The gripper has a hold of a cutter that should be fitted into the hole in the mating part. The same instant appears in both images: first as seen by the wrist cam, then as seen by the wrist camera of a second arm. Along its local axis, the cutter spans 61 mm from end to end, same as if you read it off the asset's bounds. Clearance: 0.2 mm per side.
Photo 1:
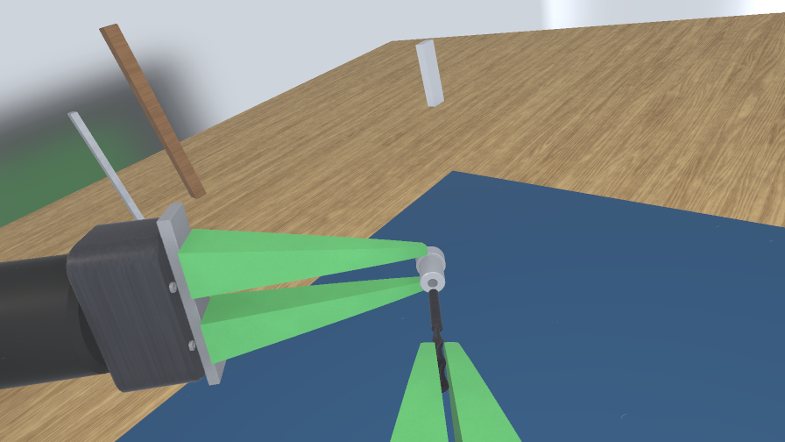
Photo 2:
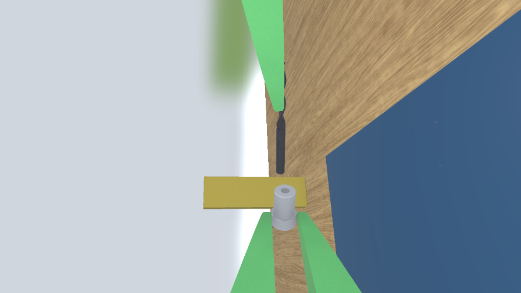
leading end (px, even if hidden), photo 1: [433, 292]
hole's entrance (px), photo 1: [432, 283]
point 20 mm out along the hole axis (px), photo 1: [435, 307]
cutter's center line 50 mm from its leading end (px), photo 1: [441, 367]
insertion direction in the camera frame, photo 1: [0.02, -0.44, 0.90]
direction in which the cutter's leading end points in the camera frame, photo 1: [0.02, -0.41, 0.91]
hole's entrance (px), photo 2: [285, 190]
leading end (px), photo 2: [280, 172]
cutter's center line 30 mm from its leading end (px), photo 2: [280, 123]
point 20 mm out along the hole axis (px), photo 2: [286, 161]
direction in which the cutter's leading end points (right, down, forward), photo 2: [0.02, 0.88, 0.48]
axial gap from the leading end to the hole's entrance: 12.8 mm
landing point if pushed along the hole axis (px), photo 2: [279, 190]
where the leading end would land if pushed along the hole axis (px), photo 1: [431, 277]

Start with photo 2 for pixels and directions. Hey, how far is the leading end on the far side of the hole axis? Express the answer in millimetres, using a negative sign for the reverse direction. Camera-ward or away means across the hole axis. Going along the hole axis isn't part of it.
-0.6
